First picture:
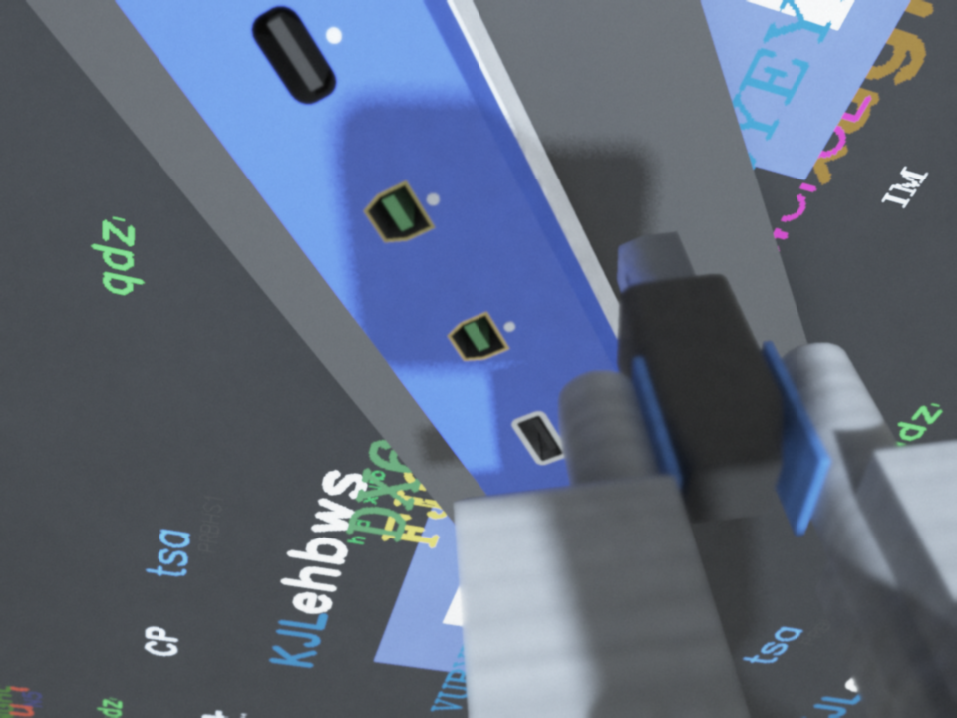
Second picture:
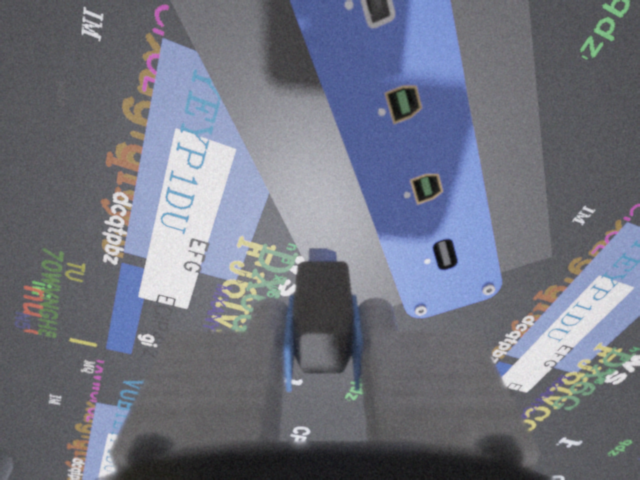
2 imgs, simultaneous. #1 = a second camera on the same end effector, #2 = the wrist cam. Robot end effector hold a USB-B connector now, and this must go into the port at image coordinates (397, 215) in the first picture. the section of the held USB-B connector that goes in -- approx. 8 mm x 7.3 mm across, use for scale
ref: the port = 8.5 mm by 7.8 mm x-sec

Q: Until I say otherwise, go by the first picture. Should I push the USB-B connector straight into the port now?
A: No. Swing the USB-B connector's tail end 3° to the left and 7° toward the viewer, pivoting on its tip. Twist it 21° anticlockwise, as seen from its tail end. Shift the USB-B connector 35 mm to the left and 6 mm away from the viewer. Then push it straight in.
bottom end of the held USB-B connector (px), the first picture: (645, 259)
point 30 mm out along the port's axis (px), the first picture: (384, 323)
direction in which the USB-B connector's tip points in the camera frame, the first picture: [-0.08, -0.71, 0.70]
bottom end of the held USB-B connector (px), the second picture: (322, 260)
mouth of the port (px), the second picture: (427, 187)
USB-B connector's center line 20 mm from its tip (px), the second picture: (322, 304)
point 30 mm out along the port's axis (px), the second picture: (455, 239)
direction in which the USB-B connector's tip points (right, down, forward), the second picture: [0.00, -0.46, 0.89]
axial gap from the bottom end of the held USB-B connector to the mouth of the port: 30 mm
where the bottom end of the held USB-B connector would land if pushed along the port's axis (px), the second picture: (318, 206)
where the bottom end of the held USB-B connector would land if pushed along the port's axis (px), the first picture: (611, 160)
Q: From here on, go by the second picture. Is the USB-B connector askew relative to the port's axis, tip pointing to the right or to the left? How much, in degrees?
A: 0°
